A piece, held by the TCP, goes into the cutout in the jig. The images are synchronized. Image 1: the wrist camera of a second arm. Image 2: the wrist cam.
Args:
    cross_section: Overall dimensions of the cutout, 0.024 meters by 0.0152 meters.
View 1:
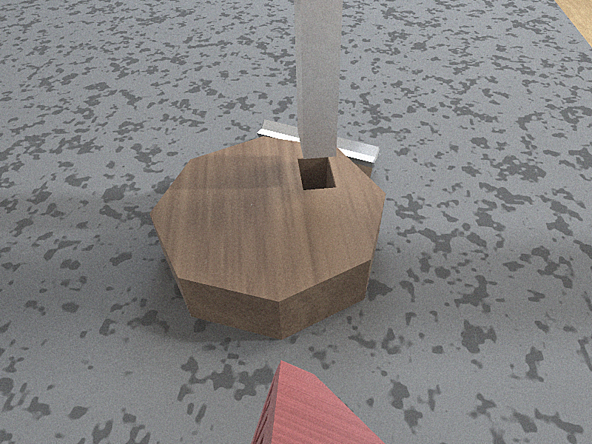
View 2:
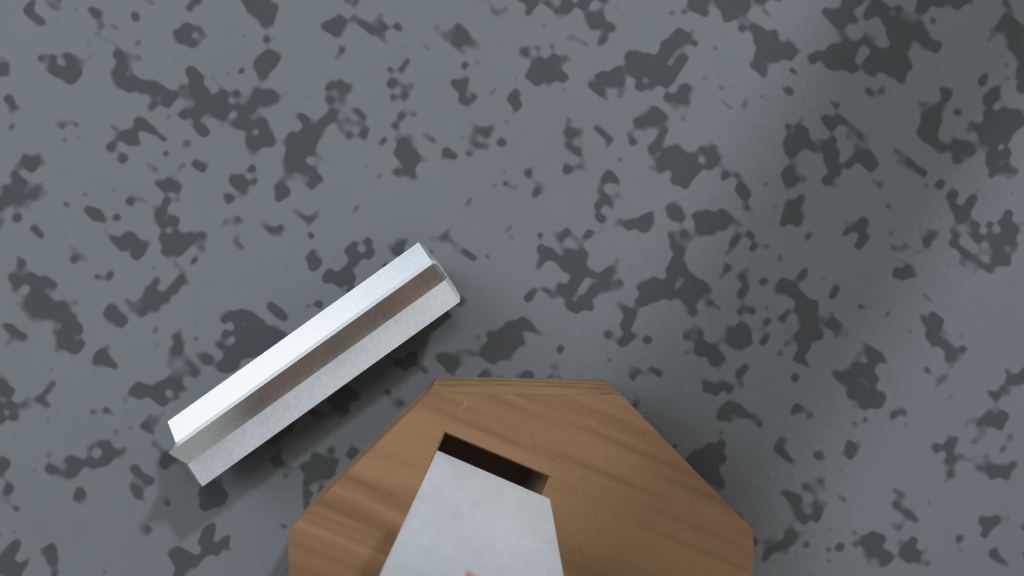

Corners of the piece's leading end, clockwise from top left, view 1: [297, 131], [327, 128], [336, 156], [303, 159]
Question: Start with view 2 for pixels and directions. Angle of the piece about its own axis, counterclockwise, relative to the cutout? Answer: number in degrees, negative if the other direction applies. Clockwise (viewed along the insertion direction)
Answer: 0
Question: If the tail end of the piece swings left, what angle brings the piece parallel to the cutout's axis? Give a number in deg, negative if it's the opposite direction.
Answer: -2
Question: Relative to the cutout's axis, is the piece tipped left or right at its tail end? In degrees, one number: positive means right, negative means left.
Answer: -2
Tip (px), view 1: [316, 143]
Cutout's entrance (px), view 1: [315, 172]
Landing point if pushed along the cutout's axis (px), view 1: [315, 171]
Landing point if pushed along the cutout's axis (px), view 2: [478, 486]
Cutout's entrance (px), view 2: [483, 488]
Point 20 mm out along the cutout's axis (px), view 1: [316, 137]
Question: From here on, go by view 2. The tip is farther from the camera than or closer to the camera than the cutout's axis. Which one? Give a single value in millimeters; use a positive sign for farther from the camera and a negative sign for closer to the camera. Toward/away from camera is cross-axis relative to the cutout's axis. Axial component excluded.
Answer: 0
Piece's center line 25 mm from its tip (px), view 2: [471, 556]
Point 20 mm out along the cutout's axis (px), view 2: [482, 518]
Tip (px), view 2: [478, 509]
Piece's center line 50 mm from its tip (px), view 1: [316, 31]
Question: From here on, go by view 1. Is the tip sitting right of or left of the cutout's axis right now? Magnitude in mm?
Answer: 0 mm
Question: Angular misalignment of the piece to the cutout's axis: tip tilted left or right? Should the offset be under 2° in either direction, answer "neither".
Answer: neither
